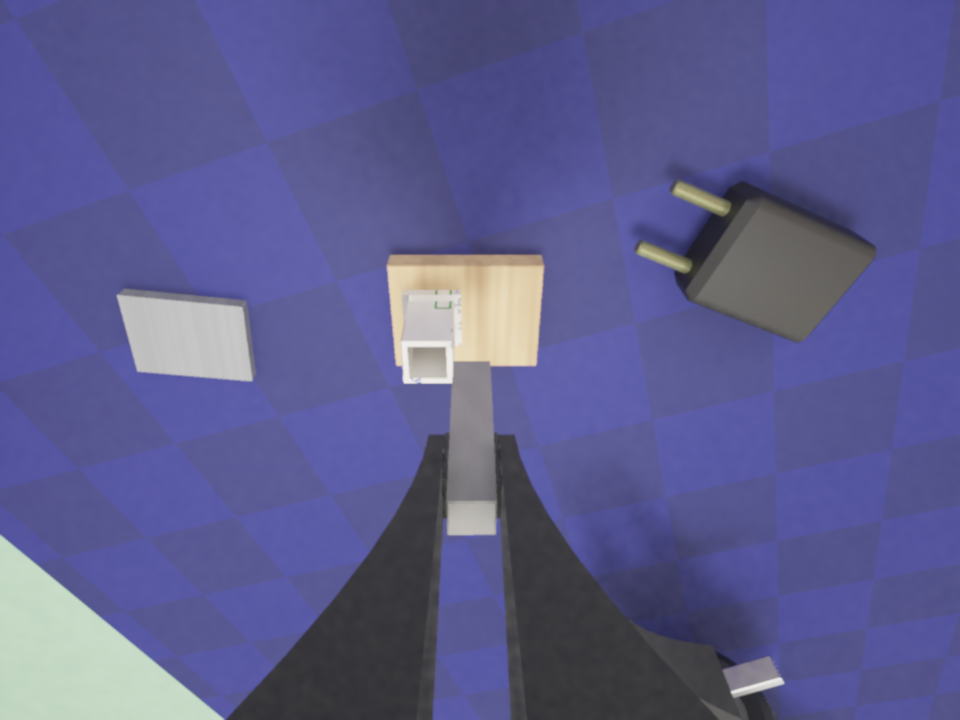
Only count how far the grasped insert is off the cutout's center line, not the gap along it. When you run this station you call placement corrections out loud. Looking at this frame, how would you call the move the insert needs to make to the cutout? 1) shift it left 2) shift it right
1
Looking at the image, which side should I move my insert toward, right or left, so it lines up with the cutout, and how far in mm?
Left, 12.0 mm
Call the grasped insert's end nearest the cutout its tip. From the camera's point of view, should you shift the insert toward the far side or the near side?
The far side
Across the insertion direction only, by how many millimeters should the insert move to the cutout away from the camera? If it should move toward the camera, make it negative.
+3.9 mm
